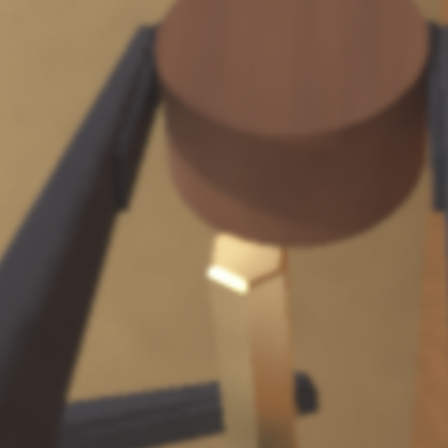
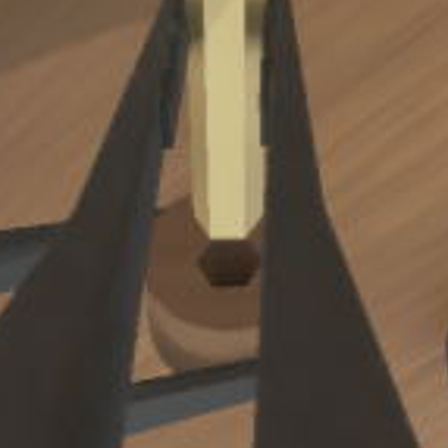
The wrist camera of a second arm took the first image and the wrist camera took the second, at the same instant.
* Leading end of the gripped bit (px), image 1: (247, 253)
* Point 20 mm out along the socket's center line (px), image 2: (223, 176)
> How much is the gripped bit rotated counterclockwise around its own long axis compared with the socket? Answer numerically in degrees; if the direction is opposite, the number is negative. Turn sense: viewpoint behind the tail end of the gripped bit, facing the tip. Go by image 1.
0
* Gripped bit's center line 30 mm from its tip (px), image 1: (260, 409)
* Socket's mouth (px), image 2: (229, 262)
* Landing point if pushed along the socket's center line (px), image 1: (239, 147)
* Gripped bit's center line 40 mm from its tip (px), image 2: (225, 9)
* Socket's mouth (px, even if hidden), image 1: (281, 151)
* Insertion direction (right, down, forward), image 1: [0.00, -0.80, -0.61]
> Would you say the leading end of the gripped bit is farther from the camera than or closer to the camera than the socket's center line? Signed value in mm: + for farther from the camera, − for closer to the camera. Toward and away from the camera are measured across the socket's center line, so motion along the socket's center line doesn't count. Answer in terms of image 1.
1.1
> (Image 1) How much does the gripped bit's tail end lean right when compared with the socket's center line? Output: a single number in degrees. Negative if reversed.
0
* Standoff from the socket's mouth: 16.7 mm
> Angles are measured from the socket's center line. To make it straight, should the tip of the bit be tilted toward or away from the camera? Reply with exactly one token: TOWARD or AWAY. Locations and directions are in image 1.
AWAY
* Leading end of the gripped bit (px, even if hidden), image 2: (228, 216)
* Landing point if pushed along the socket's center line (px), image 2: (233, 287)
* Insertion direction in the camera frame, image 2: [0.01, 0.77, 0.64]
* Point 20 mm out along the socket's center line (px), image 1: (288, 277)
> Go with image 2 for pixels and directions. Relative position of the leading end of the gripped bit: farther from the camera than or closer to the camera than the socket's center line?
Closer
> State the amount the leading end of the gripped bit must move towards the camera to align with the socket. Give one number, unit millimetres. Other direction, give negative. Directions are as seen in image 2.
-4.6
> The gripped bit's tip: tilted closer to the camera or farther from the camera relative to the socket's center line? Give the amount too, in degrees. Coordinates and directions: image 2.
0°
